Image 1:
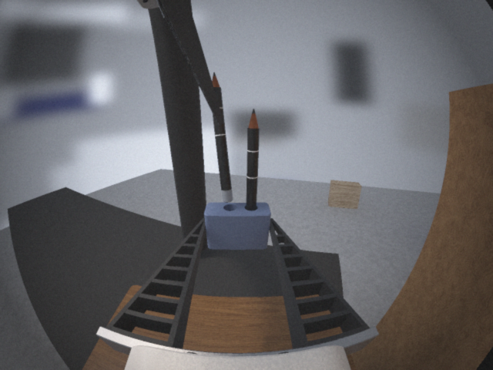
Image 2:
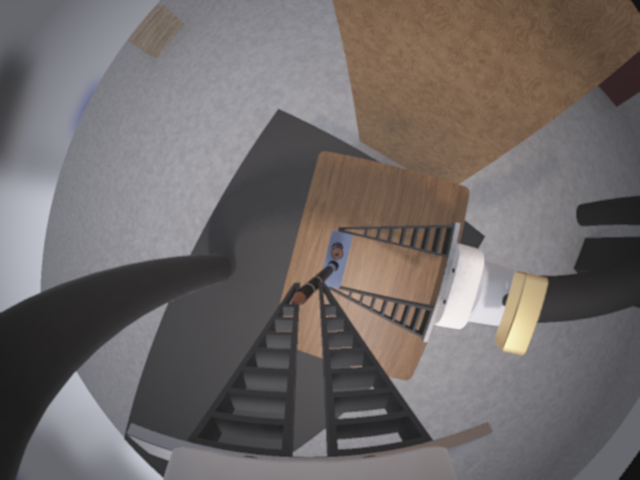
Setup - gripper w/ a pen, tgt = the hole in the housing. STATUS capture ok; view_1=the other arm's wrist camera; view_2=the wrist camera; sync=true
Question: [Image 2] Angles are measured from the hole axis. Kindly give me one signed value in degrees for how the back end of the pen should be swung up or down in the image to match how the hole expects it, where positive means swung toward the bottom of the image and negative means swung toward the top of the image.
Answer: -3°
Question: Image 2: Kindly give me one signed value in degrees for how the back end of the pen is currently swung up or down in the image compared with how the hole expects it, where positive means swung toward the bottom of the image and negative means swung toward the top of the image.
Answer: +3°
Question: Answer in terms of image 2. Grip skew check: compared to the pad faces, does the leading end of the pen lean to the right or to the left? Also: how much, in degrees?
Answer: 17° right
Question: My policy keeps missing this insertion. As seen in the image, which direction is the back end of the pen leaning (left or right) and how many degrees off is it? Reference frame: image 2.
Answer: Left, 10 degrees
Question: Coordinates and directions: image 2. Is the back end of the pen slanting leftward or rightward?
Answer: It slants leftward.
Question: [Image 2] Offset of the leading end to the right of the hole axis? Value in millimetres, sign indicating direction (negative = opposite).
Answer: -1.9
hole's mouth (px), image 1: (230, 207)
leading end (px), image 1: (228, 201)
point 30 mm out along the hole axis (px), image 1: (229, 175)
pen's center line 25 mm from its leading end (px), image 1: (224, 173)
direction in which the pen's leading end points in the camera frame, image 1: [0.10, 0.97, 0.24]
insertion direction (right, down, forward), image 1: [0.00, 0.92, 0.38]
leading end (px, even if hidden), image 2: (331, 268)
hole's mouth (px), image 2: (333, 265)
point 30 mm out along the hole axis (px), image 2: (332, 270)
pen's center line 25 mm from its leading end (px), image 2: (325, 273)
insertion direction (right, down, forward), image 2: [0.12, 0.01, 0.99]
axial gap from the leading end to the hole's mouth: 5.7 mm
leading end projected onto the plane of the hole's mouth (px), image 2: (331, 267)
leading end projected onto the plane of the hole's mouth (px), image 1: (228, 206)
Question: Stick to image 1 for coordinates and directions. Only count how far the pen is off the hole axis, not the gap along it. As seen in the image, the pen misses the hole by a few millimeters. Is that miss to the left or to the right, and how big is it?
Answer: To the left, 1.7 mm
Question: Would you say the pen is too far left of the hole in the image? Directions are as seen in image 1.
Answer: Yes
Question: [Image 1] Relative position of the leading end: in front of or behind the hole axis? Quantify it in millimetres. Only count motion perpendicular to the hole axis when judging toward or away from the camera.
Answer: 1.6 mm behind
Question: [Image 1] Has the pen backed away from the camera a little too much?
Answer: Yes
